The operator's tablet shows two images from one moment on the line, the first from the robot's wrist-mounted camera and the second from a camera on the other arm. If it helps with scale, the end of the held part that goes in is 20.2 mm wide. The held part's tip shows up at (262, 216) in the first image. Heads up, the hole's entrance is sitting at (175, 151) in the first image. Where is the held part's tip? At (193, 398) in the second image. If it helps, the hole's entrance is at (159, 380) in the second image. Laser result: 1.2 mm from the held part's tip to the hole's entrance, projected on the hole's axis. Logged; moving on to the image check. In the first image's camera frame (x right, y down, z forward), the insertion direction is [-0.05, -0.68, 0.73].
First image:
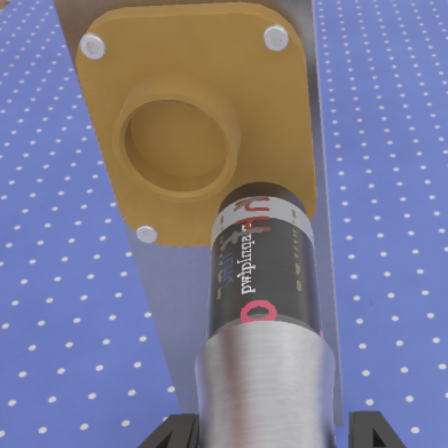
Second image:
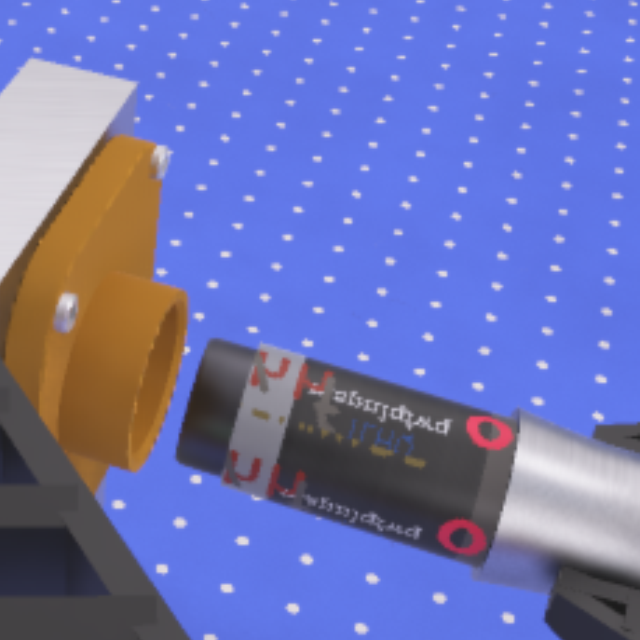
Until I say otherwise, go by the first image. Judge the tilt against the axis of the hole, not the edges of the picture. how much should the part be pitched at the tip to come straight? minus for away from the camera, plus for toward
-3°

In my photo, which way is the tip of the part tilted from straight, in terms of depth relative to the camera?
Toward the camera

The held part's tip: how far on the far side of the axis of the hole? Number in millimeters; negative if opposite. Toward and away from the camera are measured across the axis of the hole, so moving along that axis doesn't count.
+10.6

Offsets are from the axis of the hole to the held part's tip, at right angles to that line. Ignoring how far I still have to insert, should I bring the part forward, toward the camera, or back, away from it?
I should bring it forward.

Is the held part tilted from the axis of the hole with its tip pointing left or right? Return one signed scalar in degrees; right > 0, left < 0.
-5

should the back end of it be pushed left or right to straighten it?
left

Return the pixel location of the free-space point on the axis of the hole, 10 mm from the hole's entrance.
(168, 175)

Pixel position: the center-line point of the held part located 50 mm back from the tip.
(266, 385)

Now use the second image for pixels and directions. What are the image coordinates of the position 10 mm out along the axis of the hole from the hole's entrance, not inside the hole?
(228, 401)

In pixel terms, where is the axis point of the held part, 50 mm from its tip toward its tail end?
(523, 501)

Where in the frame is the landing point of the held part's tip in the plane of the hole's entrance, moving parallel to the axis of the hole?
(185, 396)

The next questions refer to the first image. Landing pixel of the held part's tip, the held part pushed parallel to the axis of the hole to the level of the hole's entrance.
(262, 213)

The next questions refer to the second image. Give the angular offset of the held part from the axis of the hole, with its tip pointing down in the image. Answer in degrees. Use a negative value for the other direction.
-1

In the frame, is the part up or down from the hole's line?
It's down from the line in the frame.

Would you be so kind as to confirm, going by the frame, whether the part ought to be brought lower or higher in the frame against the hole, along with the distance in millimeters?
Higher, 1.1 mm
